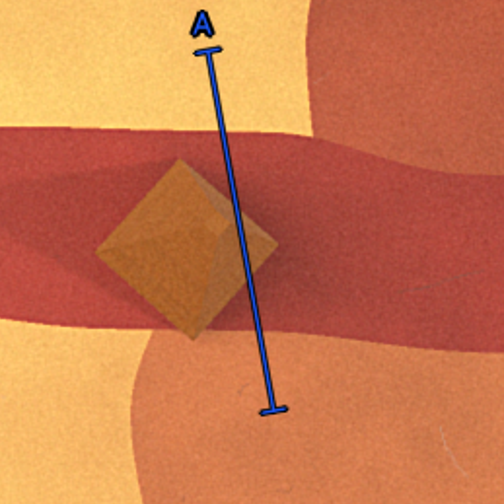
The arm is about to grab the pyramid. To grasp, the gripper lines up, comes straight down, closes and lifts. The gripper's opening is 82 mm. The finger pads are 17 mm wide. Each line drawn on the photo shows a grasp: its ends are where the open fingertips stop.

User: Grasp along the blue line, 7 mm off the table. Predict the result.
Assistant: It slips out as the fingers close.
